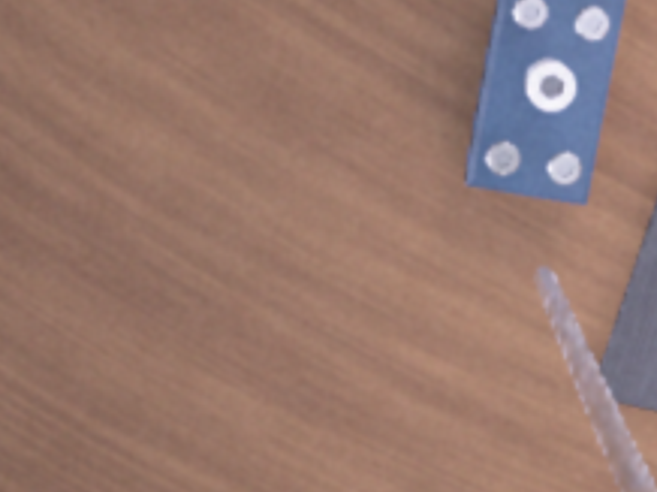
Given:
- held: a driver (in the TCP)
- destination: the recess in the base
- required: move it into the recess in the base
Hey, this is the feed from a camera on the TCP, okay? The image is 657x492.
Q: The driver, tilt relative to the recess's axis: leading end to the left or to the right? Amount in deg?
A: 1° left
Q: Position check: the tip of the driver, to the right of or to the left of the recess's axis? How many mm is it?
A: 2.6 mm left
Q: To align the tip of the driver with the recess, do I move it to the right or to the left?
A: right
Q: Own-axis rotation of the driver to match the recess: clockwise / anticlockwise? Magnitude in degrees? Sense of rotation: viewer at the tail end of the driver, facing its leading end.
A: Unclear from this view: somewhere between 7° anticlockwise and 40° anticlockwise. I'd look again from closer, or from another side.
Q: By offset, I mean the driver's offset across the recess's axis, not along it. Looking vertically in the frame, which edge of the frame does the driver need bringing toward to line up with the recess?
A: The top edge
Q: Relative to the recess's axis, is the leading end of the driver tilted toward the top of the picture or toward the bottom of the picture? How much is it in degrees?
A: 0°
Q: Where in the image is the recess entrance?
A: x=551, y=86
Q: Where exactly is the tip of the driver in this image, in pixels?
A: x=544, y=275
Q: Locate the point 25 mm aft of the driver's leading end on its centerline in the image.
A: x=571, y=339
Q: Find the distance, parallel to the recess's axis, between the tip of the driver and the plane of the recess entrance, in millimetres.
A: Hard to tell when looking along the axis: probably 0 to 13 mm. A side view would settle it.
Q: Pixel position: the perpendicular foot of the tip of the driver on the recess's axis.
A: x=556, y=93
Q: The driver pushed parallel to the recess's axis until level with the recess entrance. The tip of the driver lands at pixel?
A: x=539, y=263
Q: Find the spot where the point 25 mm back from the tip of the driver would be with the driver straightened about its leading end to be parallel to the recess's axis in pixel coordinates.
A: x=568, y=339
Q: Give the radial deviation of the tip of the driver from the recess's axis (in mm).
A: 26.5
